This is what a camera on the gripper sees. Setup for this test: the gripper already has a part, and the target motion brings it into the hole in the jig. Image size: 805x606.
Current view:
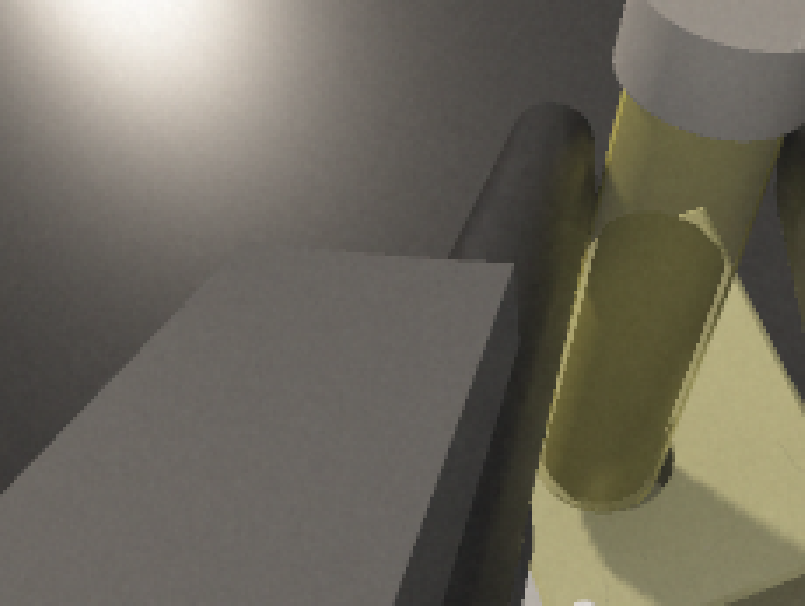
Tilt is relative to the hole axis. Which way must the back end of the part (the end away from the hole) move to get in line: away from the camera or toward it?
Toward it
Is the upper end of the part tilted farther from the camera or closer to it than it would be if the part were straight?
farther
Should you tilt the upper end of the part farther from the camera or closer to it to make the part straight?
closer
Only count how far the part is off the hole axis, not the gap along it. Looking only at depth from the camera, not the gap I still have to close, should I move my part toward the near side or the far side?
Toward the far side.
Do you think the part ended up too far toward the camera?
Yes
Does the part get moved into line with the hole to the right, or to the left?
right
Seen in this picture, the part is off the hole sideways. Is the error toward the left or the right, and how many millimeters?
Toward the left, 3.0 mm
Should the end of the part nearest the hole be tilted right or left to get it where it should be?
right
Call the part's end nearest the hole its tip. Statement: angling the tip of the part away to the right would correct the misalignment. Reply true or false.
true
